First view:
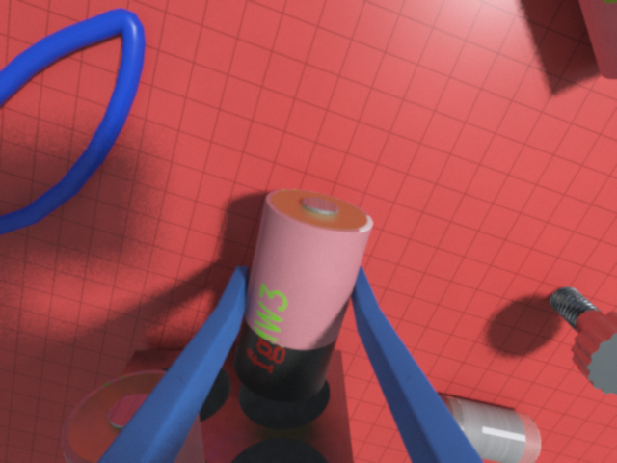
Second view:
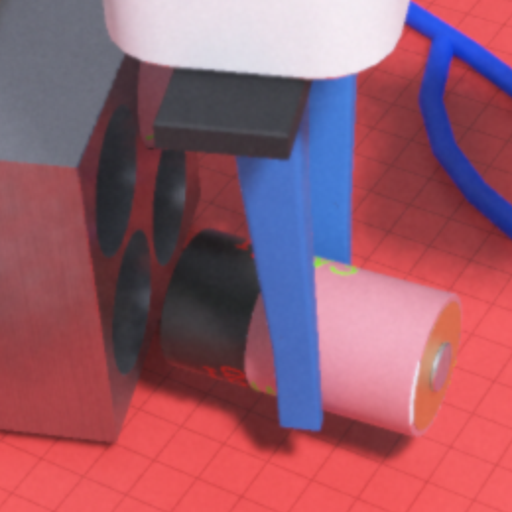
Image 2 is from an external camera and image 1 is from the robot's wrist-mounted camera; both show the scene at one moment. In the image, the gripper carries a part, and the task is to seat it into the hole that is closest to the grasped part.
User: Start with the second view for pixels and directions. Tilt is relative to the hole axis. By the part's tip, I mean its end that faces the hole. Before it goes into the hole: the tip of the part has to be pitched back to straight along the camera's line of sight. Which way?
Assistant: Toward the lens
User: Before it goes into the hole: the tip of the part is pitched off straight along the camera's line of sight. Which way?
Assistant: Away from the lens
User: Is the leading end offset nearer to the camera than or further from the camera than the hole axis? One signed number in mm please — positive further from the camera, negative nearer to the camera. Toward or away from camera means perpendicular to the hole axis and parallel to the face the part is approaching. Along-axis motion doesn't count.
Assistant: -1
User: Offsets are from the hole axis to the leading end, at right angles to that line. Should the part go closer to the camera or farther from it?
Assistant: Farther
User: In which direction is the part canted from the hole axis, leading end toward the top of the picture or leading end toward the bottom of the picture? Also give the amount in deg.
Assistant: 9.2° up
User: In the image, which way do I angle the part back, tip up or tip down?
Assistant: Tip down
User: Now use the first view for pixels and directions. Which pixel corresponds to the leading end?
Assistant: [280, 366]
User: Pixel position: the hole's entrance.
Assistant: [284, 391]
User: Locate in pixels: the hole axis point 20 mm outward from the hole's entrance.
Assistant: [283, 347]
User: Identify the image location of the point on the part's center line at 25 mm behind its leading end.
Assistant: [294, 307]
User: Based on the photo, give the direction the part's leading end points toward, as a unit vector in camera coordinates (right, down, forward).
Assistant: [-0.22, 0.91, 0.36]
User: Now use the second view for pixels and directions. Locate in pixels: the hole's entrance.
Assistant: [132, 301]
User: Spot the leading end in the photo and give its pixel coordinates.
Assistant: [191, 296]
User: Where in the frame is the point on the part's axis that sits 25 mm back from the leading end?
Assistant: [289, 324]
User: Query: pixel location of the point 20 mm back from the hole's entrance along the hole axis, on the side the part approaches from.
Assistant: [215, 310]
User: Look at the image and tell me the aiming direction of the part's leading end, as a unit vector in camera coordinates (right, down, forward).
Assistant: [-0.92, -0.24, 0.31]
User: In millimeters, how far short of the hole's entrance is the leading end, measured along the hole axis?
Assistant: 14 mm
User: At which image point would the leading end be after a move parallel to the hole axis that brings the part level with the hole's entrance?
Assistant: [132, 289]
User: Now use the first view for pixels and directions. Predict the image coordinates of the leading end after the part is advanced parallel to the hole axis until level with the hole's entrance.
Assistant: [281, 397]
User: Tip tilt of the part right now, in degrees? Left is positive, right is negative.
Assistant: +12.7°
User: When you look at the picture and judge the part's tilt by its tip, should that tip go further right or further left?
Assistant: The tip should go further right.
